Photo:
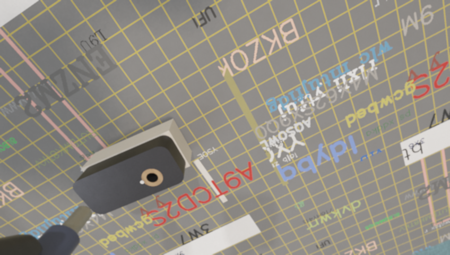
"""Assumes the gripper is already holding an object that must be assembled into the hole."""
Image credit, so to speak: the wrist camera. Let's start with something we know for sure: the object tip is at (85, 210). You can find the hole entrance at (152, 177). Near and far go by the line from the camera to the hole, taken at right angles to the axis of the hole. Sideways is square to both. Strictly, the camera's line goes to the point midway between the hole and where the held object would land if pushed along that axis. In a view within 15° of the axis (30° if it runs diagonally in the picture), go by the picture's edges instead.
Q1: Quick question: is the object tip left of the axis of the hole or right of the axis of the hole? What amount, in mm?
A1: 18.0 mm left
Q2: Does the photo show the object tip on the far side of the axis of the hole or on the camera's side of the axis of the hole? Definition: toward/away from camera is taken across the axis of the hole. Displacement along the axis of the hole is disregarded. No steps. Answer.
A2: camera's side
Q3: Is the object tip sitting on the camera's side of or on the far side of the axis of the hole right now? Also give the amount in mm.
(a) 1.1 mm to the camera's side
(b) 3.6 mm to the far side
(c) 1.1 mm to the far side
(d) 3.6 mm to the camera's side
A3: d
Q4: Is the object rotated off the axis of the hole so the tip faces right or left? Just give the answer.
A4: right
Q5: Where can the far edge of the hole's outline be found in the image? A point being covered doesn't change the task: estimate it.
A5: (150, 181)
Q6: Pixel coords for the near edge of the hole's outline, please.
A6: (154, 173)
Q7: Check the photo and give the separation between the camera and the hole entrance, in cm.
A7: 12.4 cm
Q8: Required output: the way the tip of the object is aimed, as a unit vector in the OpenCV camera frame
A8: [0.04, -0.39, 0.92]
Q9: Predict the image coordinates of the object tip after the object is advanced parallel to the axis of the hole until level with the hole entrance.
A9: (120, 158)
